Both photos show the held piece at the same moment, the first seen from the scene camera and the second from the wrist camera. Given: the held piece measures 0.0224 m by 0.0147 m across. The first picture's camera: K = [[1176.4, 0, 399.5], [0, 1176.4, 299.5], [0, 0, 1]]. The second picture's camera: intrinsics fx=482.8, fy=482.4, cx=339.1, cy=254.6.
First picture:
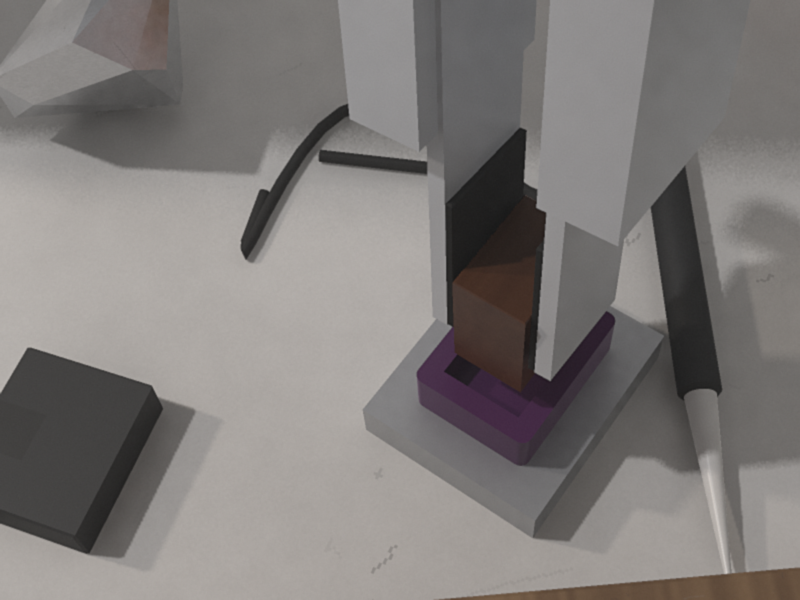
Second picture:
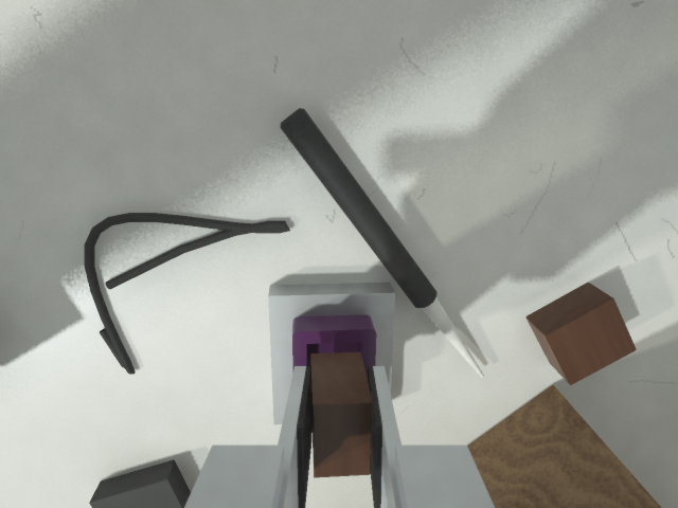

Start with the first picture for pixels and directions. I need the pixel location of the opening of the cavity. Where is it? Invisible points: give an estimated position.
(516, 347)

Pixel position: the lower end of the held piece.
(520, 329)

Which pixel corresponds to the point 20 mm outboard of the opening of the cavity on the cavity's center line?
(520, 292)

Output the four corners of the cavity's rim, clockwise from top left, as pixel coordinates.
(515, 281), (588, 322), (518, 417), (443, 371)

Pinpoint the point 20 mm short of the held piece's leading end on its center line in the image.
(524, 272)

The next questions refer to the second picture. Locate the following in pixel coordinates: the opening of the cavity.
(334, 378)

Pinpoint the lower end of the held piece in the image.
(335, 385)

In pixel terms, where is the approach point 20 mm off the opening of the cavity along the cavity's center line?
(339, 418)

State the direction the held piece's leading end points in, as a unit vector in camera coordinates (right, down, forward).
[-0.08, -0.31, 0.95]

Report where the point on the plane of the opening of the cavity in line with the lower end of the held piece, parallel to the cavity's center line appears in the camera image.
(334, 375)

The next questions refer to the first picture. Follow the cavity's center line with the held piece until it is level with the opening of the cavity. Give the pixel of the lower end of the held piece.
(519, 343)

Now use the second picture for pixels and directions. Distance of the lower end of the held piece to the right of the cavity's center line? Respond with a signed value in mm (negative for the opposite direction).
0

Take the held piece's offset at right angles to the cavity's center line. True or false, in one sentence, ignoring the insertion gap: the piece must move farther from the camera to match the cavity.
True, it must move farther from the camera.

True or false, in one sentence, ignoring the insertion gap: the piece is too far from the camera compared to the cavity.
False, it is not too far from the camera.

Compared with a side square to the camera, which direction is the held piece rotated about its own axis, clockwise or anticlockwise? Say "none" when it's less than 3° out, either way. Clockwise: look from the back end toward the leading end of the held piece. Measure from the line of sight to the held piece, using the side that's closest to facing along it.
clockwise

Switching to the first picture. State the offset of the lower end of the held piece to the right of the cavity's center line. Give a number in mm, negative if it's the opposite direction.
0

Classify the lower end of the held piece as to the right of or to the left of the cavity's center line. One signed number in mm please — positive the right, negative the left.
0
